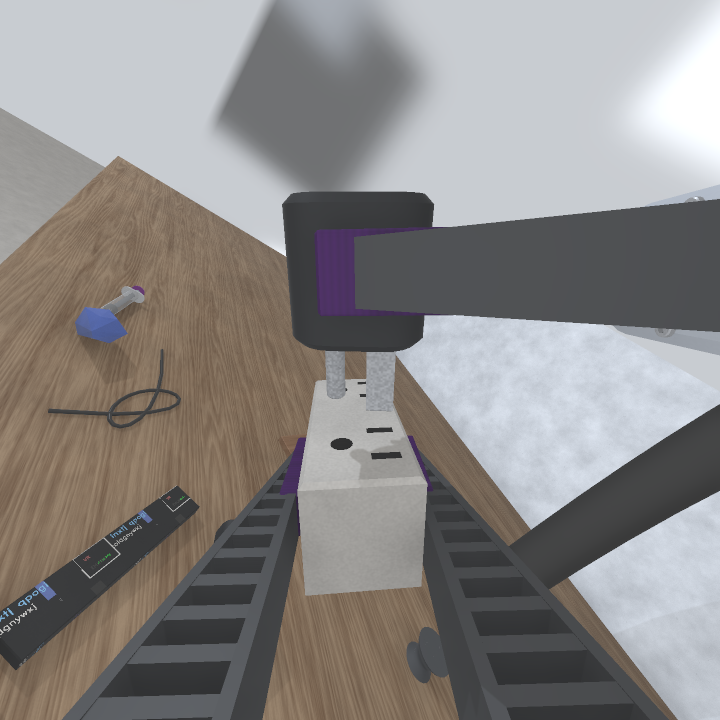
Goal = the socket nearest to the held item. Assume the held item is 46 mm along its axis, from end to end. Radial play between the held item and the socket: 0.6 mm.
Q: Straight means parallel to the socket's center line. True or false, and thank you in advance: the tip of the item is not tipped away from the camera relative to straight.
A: False
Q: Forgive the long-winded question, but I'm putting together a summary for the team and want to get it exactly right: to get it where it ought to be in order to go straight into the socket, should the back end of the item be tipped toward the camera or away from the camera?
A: Away
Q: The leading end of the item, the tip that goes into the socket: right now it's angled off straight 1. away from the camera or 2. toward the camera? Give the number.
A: 1
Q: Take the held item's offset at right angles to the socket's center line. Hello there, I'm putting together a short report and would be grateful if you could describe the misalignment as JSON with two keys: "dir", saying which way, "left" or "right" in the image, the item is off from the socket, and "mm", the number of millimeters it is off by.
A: {"dir": "left", "mm": 1.1}
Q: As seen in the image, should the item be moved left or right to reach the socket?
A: Right
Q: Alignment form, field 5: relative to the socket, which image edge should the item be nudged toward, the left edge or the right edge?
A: Right edge
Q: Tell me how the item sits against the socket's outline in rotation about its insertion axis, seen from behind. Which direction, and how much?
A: Clockwise, 7 degrees
